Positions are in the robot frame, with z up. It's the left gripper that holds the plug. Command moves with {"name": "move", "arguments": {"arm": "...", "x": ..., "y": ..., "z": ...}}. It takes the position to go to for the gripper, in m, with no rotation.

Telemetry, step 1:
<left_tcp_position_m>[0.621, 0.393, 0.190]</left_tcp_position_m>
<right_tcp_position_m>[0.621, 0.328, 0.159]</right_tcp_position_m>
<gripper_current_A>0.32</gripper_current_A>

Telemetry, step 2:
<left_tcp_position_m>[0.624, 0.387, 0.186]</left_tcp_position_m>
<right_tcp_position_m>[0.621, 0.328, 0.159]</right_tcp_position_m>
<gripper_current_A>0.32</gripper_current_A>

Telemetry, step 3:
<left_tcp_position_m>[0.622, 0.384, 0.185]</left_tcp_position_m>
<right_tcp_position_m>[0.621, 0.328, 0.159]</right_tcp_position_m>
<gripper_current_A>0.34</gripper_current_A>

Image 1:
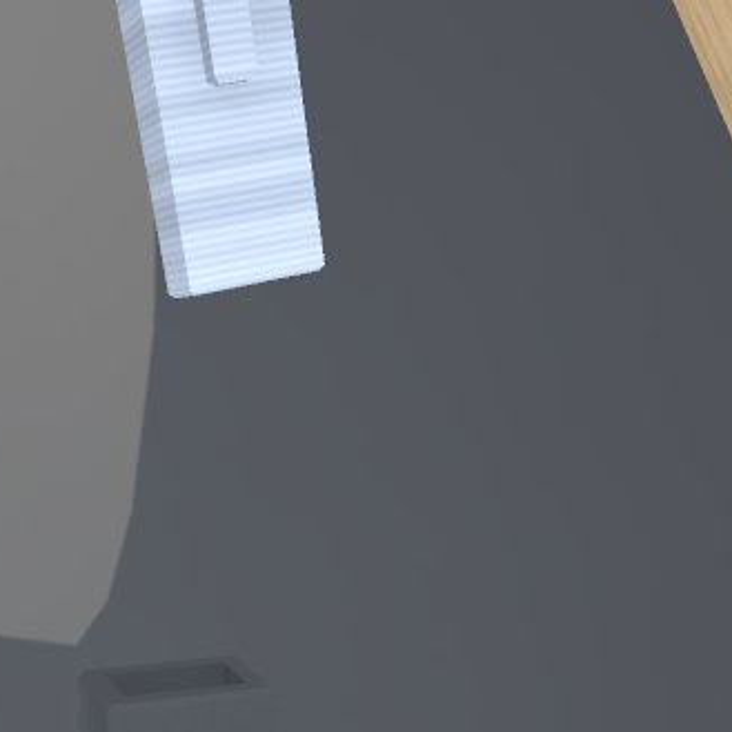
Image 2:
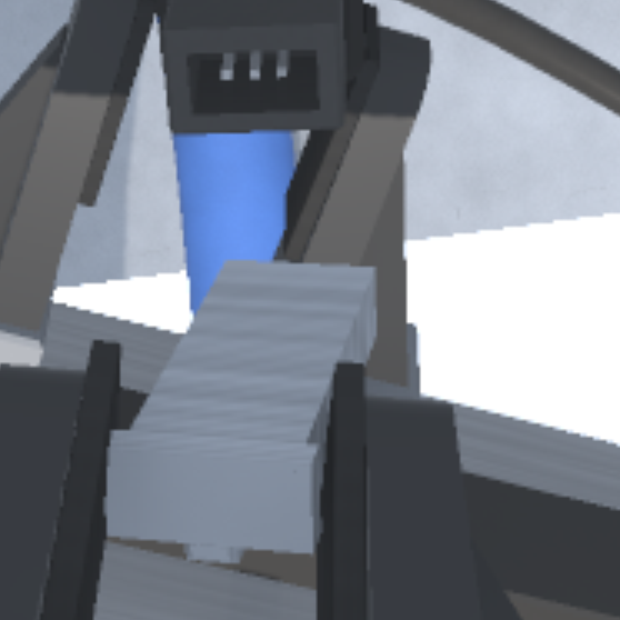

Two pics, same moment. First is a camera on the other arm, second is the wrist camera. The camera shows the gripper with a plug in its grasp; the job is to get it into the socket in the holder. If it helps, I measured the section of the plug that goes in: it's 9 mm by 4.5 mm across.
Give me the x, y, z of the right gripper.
[0.621, 0.328, 0.159]
